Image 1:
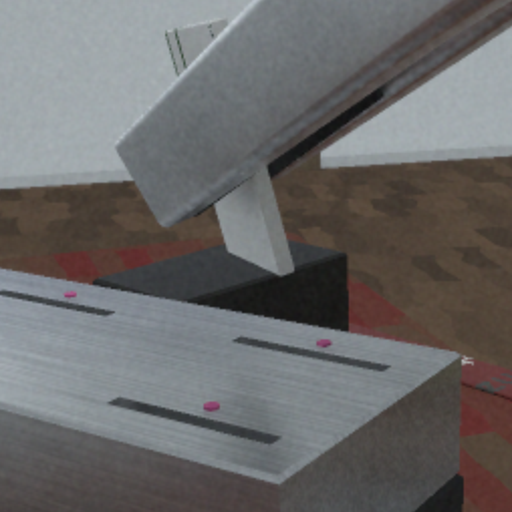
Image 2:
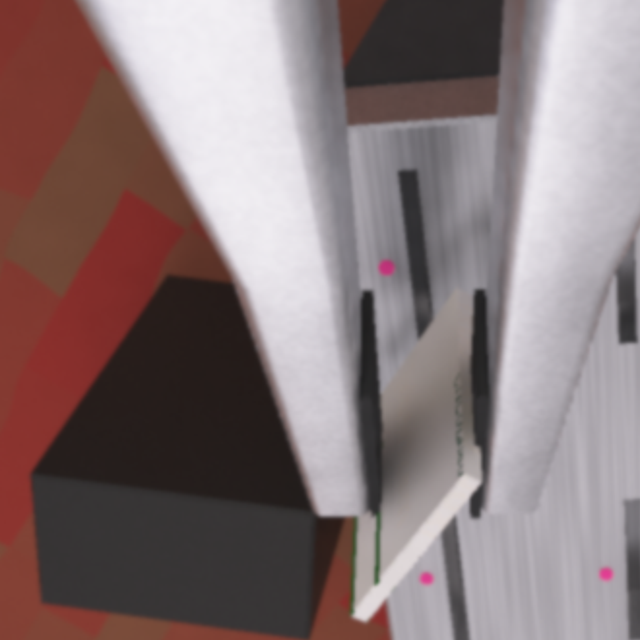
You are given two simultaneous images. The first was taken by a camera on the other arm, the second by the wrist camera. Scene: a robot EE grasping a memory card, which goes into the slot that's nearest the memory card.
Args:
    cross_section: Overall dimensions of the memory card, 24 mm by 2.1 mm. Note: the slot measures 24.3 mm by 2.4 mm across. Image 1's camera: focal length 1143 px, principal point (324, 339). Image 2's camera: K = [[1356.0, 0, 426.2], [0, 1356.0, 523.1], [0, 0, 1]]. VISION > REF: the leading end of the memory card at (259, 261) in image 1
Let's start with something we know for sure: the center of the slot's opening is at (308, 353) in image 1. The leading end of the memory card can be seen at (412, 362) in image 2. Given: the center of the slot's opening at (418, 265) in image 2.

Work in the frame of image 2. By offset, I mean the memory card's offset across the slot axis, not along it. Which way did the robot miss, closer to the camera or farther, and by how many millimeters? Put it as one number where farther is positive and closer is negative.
+7 mm
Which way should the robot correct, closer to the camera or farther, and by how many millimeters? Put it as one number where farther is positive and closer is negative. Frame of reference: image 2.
-7 mm
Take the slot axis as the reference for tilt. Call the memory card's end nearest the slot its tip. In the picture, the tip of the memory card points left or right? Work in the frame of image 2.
left
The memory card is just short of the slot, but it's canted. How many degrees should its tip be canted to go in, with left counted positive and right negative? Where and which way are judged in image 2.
-9.2°
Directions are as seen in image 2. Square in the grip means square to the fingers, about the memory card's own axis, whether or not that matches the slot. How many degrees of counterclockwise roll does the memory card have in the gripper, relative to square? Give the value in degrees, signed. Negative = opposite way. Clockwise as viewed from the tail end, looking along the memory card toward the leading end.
-30.4
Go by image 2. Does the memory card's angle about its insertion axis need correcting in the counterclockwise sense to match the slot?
Yes.
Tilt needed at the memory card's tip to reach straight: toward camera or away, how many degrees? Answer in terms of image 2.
Away, 9.6°
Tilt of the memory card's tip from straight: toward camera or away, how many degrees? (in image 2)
Toward, 9.6°
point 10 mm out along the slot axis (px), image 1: (306, 282)
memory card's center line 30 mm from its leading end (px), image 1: (197, 40)
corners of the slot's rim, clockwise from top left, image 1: (230, 341), (240, 336), (391, 366), (382, 371)
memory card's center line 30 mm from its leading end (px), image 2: (412, 539)
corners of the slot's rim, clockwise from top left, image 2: (397, 170), (417, 169), (437, 353), (419, 354)
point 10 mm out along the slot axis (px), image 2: (408, 297)
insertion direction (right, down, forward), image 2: [0.11, -0.54, 0.83]
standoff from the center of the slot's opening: 12 mm
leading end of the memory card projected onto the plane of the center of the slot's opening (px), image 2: (423, 321)
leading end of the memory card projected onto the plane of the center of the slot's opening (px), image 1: (262, 343)
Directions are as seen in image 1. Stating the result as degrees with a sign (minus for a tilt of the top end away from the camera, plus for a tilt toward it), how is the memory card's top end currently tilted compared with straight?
-2.6°
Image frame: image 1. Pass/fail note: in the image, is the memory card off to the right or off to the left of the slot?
Off to the left
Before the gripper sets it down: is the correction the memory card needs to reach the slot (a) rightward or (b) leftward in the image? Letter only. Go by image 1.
a
